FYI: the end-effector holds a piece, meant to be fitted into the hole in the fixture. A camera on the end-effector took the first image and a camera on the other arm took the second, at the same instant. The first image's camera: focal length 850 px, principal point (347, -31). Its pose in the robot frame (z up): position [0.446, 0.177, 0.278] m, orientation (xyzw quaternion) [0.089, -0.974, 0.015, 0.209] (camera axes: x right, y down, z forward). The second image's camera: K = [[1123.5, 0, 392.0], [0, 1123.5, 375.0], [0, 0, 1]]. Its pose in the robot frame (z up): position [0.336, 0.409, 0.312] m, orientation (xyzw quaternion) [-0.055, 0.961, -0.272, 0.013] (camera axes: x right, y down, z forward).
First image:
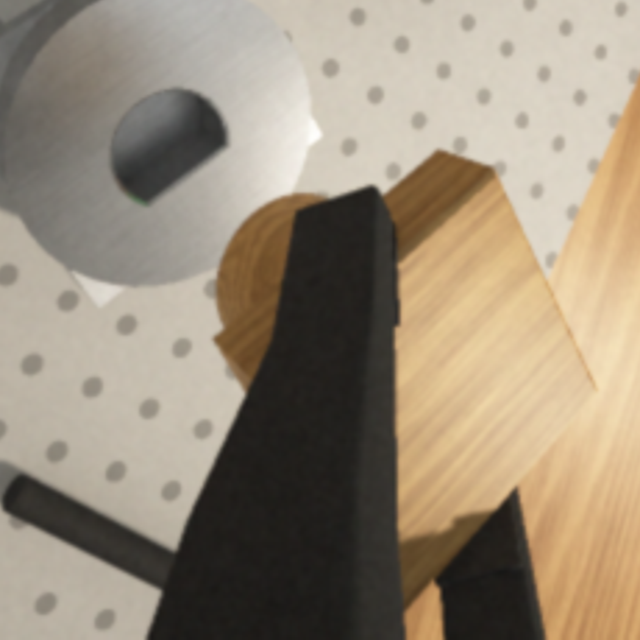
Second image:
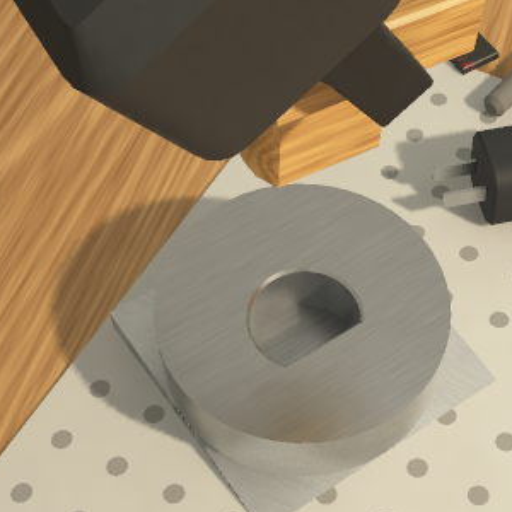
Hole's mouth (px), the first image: (171, 148)
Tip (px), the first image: (293, 275)
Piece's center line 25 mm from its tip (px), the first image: (357, 321)
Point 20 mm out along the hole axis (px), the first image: (192, 170)
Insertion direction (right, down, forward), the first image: [-0.47, -0.11, 0.88]
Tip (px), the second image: (308, 139)
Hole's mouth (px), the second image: (305, 317)
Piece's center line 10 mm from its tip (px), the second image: (310, 108)
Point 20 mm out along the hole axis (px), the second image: (306, 284)
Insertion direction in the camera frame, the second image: [-0.08, 0.44, 0.90]
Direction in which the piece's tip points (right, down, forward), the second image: [-0.11, 0.52, 0.85]
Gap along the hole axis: 86.4 mm
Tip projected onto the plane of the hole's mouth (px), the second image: (305, 317)
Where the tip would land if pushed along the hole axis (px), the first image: (171, 148)
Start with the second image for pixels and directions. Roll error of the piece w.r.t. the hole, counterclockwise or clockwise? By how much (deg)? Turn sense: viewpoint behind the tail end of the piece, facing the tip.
3° clockwise
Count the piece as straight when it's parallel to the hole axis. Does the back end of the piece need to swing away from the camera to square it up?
No
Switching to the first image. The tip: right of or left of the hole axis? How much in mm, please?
0.1 mm left
